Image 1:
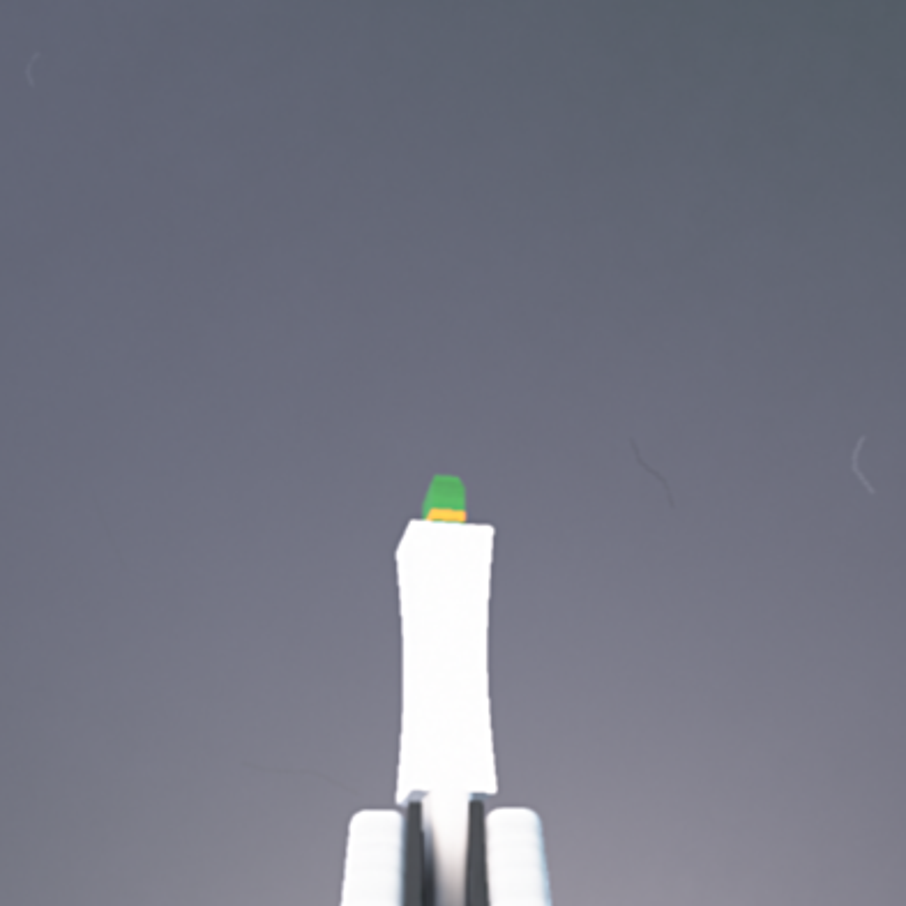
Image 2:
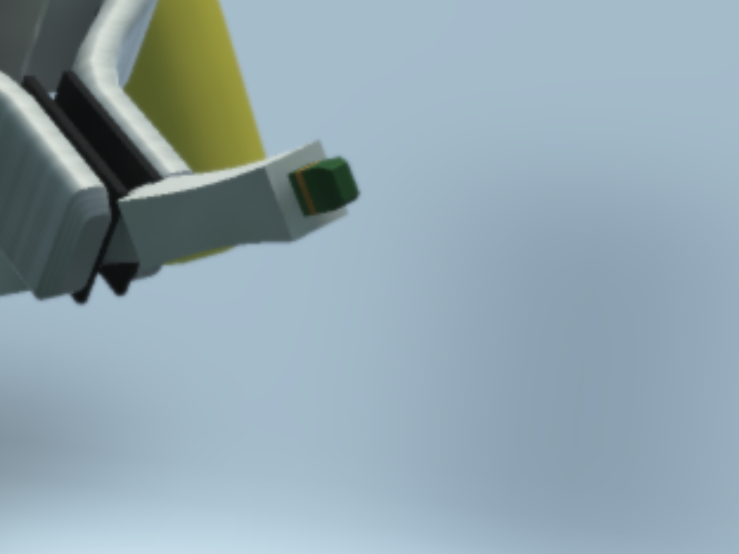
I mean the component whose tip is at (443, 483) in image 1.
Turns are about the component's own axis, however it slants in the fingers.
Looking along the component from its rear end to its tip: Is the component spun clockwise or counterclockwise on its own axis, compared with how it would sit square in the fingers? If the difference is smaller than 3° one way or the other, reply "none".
Clockwise
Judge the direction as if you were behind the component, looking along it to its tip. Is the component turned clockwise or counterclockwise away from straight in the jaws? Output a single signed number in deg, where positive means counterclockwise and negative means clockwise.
-12
